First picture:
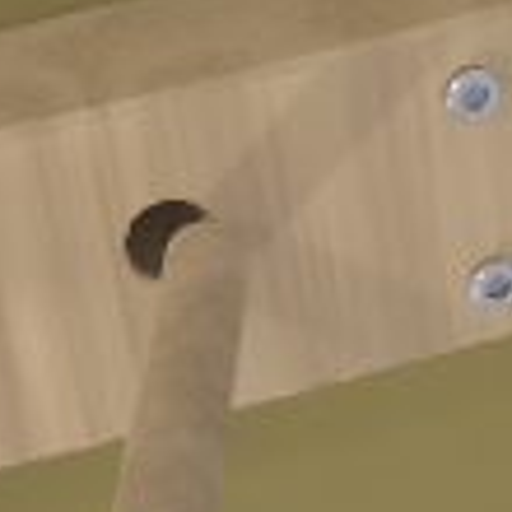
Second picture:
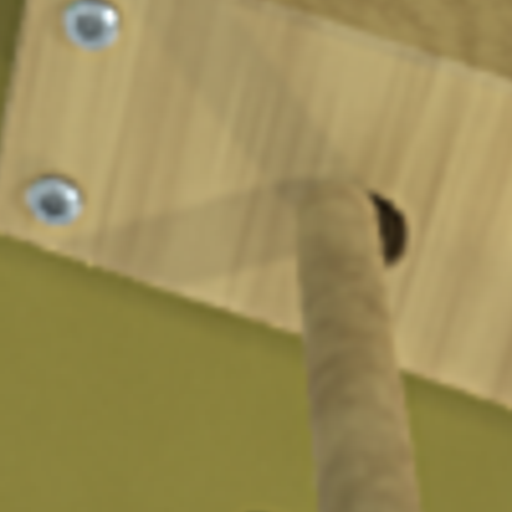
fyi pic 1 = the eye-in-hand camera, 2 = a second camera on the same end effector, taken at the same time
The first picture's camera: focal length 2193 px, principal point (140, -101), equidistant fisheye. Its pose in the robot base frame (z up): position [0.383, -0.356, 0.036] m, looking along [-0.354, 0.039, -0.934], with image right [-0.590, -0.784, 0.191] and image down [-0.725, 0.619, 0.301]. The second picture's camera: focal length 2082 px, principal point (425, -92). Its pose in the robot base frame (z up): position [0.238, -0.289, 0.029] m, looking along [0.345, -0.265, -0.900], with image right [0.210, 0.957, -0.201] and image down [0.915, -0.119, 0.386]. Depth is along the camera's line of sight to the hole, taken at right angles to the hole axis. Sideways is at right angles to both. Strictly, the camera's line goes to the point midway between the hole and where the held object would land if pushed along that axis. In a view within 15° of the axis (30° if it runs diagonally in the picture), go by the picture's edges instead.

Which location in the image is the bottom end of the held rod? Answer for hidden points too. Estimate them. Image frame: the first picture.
(209, 254)
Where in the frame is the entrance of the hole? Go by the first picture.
(171, 242)
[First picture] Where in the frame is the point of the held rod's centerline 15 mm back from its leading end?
(188, 375)
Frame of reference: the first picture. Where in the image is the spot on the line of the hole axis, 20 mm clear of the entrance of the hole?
(237, 384)
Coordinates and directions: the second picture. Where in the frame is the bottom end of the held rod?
(334, 213)
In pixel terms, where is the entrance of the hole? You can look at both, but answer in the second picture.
(363, 231)
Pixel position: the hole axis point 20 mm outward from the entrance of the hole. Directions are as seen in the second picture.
(292, 395)
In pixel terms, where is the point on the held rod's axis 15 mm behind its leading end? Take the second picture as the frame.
(349, 344)
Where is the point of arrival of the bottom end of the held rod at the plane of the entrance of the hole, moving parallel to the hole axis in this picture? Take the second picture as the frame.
(337, 207)
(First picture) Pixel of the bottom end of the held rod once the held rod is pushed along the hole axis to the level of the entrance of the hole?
(206, 249)
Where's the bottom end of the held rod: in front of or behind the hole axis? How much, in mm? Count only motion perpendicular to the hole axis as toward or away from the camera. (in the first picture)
1.7 mm behind
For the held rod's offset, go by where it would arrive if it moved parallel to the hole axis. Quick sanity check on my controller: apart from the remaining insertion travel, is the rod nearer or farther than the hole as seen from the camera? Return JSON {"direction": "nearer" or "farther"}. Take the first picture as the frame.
{"direction": "farther"}
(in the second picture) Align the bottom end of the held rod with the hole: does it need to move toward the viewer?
No
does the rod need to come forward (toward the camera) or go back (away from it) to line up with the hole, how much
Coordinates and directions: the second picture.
back, 0.9 mm
